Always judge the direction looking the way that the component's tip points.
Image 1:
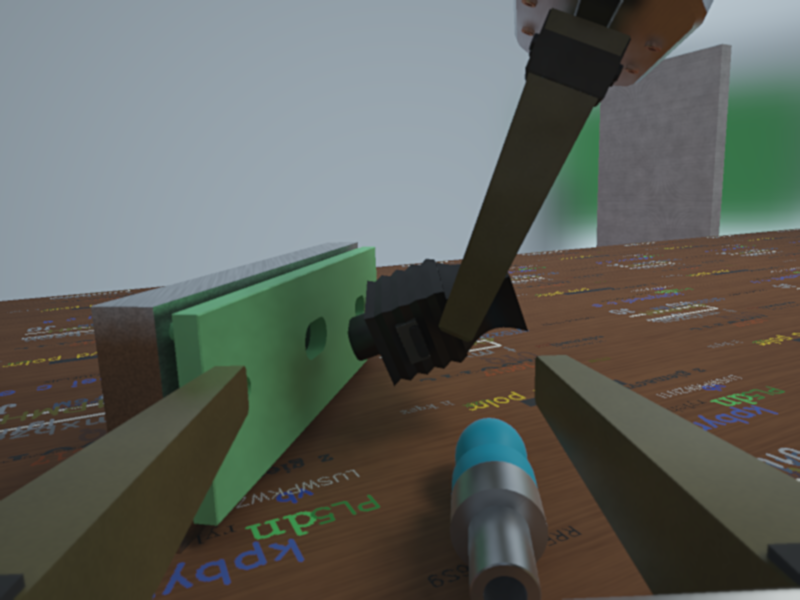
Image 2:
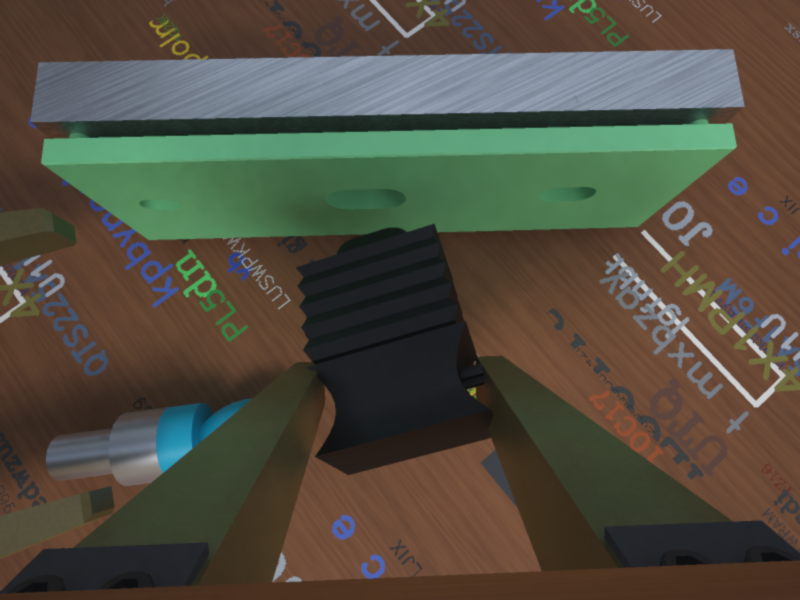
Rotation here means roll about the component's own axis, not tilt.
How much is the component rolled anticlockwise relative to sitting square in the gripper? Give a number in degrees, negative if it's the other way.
15
